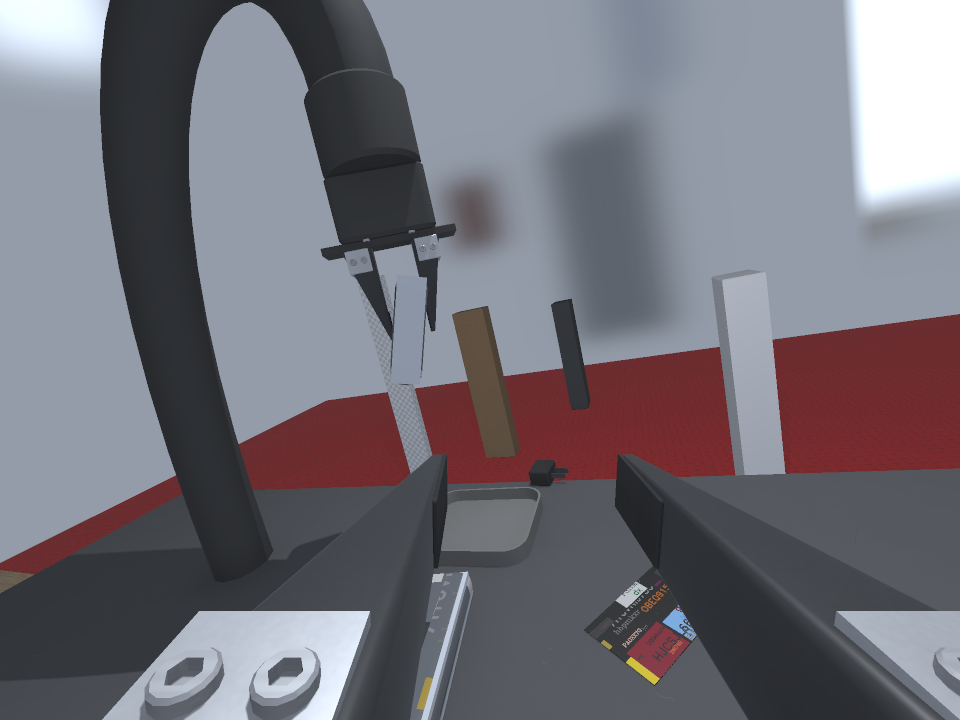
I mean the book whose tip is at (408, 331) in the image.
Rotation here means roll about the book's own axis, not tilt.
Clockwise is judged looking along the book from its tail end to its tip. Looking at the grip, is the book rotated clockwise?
no
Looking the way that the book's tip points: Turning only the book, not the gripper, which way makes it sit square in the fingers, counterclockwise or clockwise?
clockwise
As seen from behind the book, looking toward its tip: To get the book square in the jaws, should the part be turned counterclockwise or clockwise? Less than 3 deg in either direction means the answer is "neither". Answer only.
clockwise
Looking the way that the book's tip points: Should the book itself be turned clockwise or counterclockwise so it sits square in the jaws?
clockwise
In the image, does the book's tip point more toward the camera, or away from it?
toward
